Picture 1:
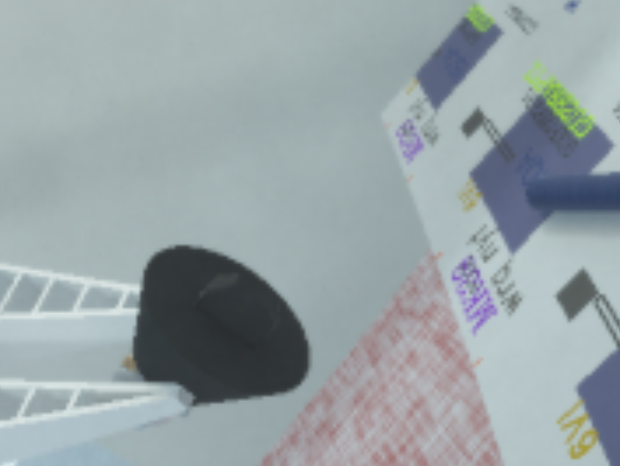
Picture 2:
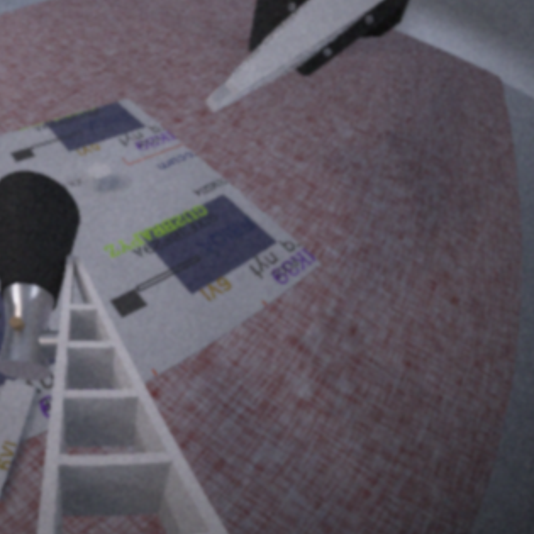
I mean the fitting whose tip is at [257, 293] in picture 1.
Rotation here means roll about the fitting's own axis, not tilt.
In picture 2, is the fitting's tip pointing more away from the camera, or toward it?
Away

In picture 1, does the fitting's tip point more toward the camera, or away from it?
Toward

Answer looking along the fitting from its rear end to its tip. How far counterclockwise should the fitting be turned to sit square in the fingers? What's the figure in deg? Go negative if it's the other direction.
-8

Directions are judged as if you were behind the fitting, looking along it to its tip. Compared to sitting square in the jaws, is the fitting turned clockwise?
No

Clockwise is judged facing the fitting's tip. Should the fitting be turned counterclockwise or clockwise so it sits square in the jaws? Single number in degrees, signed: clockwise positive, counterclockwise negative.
-8
